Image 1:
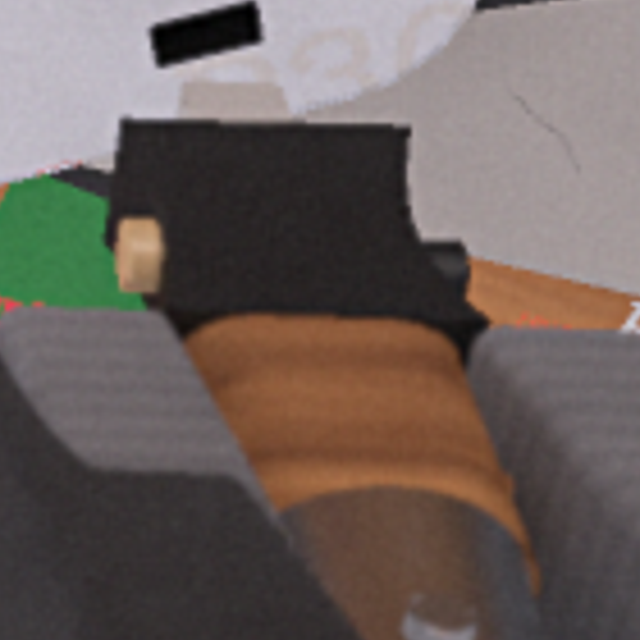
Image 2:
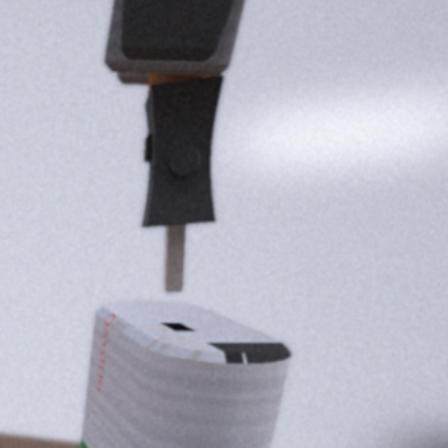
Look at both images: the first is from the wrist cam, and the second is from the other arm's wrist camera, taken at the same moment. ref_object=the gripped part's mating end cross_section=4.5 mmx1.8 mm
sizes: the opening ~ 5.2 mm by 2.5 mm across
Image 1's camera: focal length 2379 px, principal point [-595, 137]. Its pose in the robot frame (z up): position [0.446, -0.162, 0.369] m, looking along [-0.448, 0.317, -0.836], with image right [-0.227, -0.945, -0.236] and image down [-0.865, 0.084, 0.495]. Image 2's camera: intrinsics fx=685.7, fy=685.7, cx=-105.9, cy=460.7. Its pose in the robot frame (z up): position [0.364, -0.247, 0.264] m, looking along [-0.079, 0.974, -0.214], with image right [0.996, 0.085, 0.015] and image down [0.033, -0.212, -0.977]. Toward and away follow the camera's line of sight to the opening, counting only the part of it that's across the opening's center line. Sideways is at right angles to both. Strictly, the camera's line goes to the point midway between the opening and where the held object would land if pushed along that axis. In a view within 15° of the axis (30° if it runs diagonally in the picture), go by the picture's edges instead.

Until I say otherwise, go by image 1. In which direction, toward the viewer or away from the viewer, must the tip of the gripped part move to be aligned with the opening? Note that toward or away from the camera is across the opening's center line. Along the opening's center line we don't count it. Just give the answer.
toward

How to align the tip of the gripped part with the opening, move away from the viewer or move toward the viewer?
toward

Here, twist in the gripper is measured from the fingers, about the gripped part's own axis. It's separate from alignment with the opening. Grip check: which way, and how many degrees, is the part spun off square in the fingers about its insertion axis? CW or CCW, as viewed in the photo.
CCW 5°

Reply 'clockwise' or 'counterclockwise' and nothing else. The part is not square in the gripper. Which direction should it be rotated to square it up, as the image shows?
clockwise

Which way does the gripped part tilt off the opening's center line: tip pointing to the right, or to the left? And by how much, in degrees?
6° right

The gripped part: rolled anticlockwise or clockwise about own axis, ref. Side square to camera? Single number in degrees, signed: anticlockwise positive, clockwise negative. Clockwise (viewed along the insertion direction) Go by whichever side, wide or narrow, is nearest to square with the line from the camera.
-21

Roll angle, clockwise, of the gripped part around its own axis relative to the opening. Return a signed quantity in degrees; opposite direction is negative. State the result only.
16

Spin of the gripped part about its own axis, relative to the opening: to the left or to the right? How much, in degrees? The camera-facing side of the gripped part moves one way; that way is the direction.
16° right

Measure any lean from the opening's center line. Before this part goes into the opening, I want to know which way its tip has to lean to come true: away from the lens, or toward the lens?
Away from the lens
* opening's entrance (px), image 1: [206, 34]
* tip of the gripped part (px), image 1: [227, 96]
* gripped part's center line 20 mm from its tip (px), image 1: [307, 369]
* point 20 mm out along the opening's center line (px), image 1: [321, 248]
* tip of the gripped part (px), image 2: [172, 291]
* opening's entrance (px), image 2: [177, 327]
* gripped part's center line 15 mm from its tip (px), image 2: [178, 150]
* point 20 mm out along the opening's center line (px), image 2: [207, 139]
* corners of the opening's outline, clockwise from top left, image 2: [159, 322], [179, 322], [197, 331], [175, 331]
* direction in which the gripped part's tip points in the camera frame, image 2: [0.08, 0.95, 0.30]
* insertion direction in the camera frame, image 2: [0.00, 0.92, 0.39]
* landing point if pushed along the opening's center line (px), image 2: [167, 326]
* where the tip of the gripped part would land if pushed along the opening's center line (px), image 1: [206, 56]

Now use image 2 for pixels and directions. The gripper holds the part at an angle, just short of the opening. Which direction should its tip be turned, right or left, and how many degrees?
Left, 6 degrees
